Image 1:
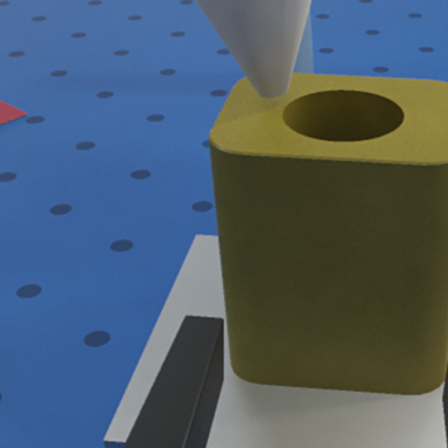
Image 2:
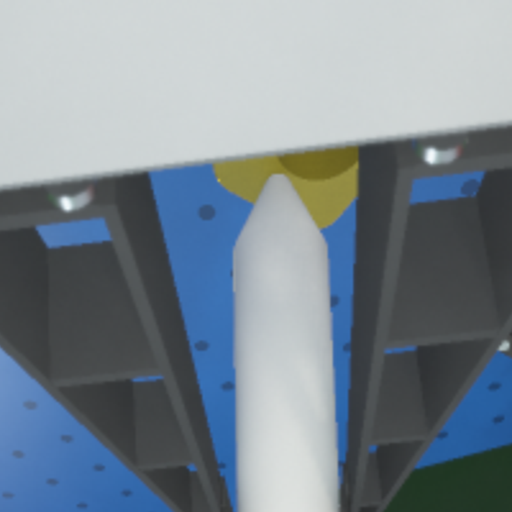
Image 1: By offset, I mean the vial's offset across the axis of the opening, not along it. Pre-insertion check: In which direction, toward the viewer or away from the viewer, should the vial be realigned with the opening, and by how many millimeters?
Toward the viewer, 6.1 mm
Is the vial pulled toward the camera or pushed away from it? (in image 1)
pushed
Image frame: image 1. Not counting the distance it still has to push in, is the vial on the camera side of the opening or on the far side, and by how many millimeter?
On the far side, 6.1 mm.
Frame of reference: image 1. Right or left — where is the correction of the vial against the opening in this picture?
Right
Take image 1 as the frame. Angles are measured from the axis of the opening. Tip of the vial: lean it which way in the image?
Left
